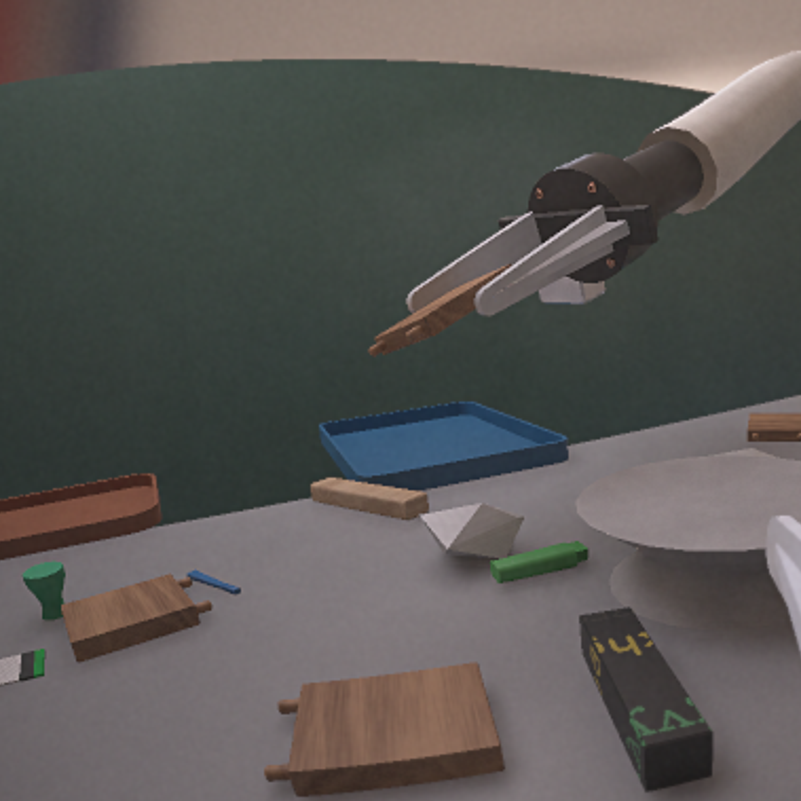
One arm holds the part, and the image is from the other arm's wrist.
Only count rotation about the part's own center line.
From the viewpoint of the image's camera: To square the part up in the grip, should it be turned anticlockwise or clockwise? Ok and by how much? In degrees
Clockwise, 15°
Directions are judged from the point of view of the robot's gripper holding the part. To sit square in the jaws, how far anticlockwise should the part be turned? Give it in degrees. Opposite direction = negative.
+15
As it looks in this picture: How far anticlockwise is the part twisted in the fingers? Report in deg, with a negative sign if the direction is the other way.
+15
